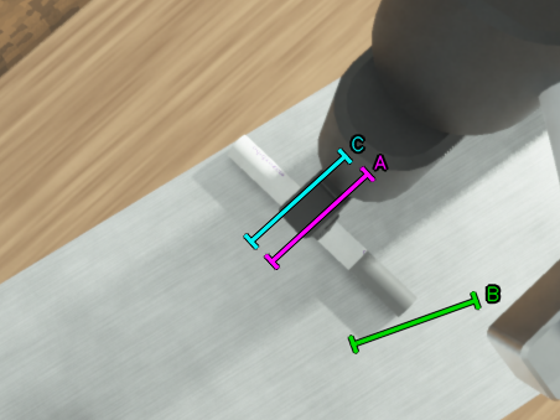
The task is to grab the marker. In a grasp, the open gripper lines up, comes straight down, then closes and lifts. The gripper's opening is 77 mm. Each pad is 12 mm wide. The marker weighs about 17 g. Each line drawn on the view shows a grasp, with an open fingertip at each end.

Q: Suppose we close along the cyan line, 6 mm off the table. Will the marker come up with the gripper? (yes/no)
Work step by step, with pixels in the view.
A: Open fingertips: (251, 241) and (345, 156)
Way in: clear.
The fingers overlap it by 10 mm from their tips.
Width at the pads: 15 mm
Once gripped, the pads press on it head-on.
Weight: about 17 g
Center of mass: (321, 225), 21 mm horizontally from the middle of where it's gripped
The pads can hold that.
Answer: yes
